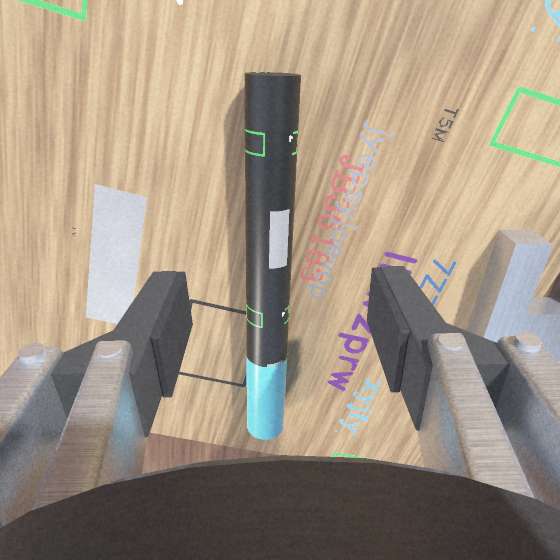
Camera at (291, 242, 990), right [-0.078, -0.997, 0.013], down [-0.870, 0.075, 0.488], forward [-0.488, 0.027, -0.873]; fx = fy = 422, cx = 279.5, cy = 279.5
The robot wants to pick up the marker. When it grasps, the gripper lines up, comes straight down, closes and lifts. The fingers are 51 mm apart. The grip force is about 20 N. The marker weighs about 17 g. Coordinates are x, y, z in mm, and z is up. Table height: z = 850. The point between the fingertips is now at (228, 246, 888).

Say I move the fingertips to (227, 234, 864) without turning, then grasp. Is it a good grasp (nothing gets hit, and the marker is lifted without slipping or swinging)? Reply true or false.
false
